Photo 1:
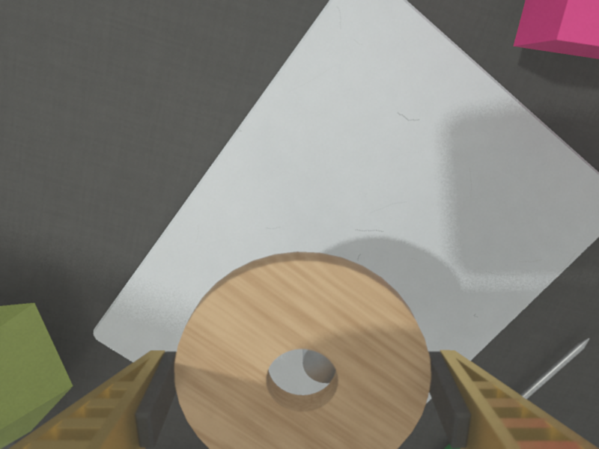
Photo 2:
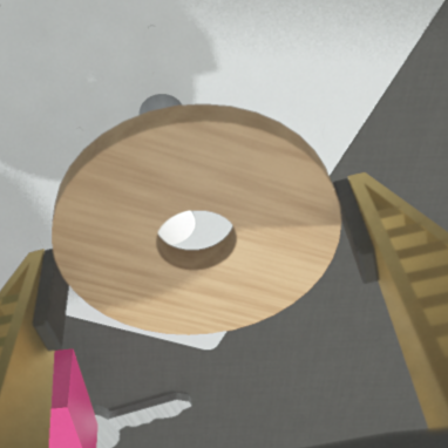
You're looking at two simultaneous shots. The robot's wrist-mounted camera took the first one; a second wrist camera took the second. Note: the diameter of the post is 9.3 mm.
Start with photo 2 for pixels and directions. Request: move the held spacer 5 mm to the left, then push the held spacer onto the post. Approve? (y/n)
Yes. It's already straight, so go ahead.
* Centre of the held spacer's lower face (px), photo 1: (302, 365)
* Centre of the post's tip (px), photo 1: (327, 362)
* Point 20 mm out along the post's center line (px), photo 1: (333, 440)
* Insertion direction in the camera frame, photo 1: [0.01, -0.31, 0.95]
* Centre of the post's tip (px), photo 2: (166, 224)
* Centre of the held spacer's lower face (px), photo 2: (194, 220)
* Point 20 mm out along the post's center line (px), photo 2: (170, 313)
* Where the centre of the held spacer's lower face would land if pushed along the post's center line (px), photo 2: (193, 217)
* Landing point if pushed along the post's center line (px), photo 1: (302, 362)
